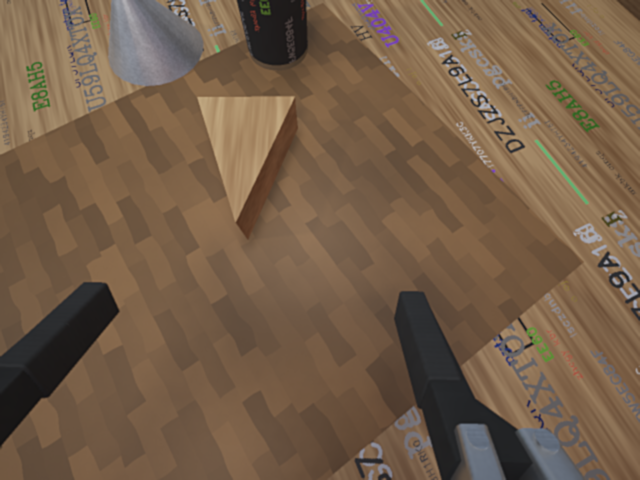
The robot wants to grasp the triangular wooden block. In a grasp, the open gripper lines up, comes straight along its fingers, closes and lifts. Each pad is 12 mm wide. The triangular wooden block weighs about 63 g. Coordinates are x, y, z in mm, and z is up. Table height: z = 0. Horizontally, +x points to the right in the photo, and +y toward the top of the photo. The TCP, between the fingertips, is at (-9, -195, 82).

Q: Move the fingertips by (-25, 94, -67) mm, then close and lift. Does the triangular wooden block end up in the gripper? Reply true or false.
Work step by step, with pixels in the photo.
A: Open fingertips: (171, 174) and (324, 178)
Their height above the table: 15 mm
Way in: clear.
The fingers overlap it by 35 mm from their tips.
Width at the pads: 32 mm
Once gripped, the pads press on it about 20° from head-on.
Weight: about 63 g
Center of mass: (248, 149)
The pads can hold that.
Answer: true

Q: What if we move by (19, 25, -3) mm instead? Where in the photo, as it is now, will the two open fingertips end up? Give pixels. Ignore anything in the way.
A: (178, 238) and (434, 245)

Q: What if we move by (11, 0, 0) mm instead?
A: (142, 298) and (424, 306)

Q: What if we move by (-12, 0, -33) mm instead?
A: (135, 306) and (355, 312)

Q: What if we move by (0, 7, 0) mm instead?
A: (118, 279) and (394, 287)

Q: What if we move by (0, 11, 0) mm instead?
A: (120, 268) and (392, 276)

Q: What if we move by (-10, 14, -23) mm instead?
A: (132, 273) and (360, 279)

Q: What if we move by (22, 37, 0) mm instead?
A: (186, 209) and (440, 216)
